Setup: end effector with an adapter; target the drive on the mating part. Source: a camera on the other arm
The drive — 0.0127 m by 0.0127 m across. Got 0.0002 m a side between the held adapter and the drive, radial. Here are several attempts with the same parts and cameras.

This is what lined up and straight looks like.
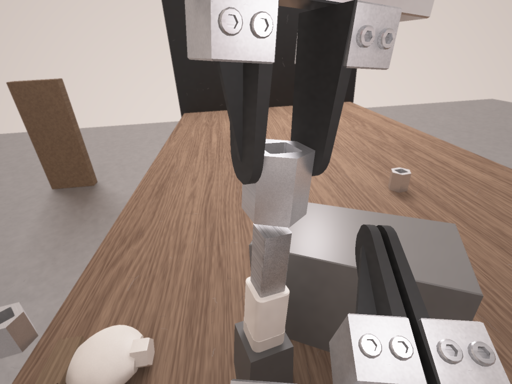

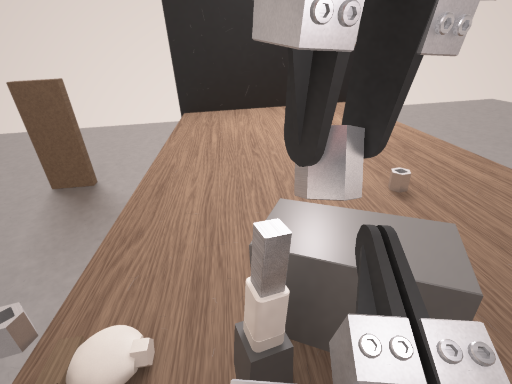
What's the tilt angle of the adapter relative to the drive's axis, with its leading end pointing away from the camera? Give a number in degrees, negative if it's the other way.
-18
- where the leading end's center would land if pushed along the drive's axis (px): (321, 227)
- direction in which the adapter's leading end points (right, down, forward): [0.00, 0.99, 0.10]
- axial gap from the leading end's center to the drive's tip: 14.9 mm
